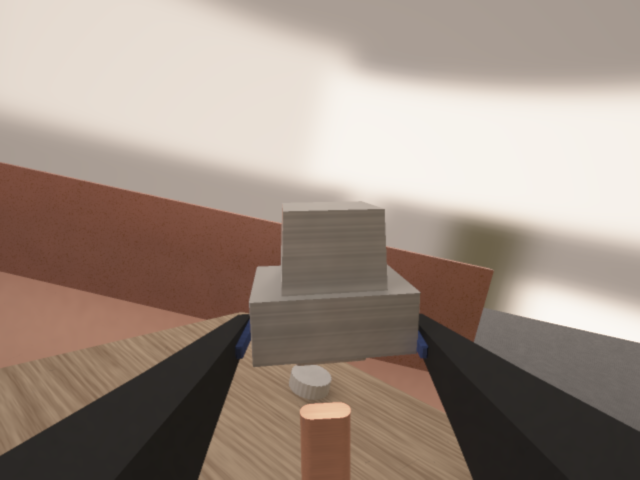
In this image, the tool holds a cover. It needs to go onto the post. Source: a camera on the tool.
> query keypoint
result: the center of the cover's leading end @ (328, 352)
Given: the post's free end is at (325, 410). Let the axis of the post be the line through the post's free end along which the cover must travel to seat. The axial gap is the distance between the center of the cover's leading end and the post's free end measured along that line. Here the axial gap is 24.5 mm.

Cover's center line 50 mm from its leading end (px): (328, 215)
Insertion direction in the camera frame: [0.01, 0.99, 0.13]
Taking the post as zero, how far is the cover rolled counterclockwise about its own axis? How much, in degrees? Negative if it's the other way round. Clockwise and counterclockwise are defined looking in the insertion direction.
3
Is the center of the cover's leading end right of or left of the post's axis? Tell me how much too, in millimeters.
Right, 1 mm
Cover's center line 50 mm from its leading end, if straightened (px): (327, 214)
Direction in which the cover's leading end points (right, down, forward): [0.01, 0.98, 0.21]
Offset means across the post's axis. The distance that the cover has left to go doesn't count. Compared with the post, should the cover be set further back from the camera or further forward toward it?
Further back
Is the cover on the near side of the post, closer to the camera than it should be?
Yes
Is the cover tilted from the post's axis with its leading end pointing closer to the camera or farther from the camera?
Farther
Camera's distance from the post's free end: 13.7 cm
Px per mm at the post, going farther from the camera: 1.7
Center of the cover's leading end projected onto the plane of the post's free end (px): (329, 415)
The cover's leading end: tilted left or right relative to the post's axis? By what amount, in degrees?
0°
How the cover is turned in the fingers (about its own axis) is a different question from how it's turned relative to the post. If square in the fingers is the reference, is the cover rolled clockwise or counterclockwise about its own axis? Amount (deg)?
Counterclockwise, 8°
